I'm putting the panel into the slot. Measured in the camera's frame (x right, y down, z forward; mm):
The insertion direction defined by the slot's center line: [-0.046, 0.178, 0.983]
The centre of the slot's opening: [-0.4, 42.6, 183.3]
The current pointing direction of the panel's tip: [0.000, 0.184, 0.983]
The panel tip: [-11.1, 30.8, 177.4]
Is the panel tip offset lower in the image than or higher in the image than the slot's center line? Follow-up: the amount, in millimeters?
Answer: Higher, 10.6 mm
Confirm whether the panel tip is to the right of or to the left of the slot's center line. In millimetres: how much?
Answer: Left, 11.1 mm
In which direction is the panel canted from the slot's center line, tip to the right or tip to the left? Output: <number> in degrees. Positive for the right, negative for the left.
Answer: 3
